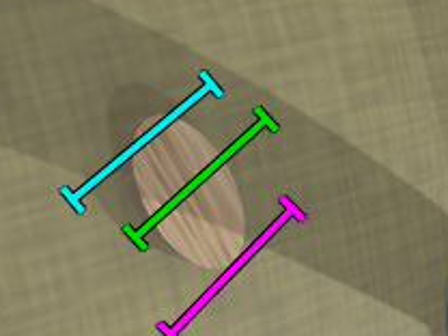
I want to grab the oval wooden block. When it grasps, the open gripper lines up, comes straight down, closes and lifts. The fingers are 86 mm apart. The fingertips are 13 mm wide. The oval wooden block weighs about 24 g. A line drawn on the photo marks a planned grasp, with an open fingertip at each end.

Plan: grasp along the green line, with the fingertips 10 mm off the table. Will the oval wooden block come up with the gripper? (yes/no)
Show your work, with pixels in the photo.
Open fingertips: (135, 237) and (266, 119)
Way in: clear.
The fingers overlap it by 6 mm from their tips.
Width at the pads: 43 mm
Once gripped, the pads press on it head-on.
Weight: about 24 g
Center of mass: (183, 192), 0 mm horizontally from the middle of where it's gripped
The pads can hold that.
Answer: yes
